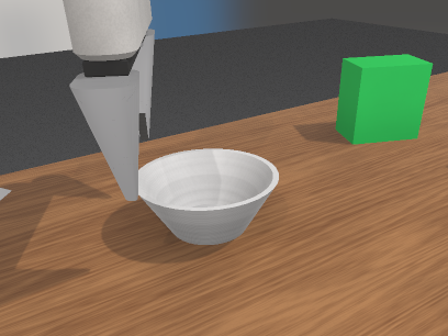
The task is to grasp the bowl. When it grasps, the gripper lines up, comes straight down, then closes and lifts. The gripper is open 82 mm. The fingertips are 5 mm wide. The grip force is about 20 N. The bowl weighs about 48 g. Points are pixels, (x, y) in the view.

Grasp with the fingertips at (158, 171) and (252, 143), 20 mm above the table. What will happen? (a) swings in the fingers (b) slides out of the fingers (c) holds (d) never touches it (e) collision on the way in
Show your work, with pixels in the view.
Way in: clear.
Between the pads: nothing. They close 7 mm to the side of it.
Answer: d
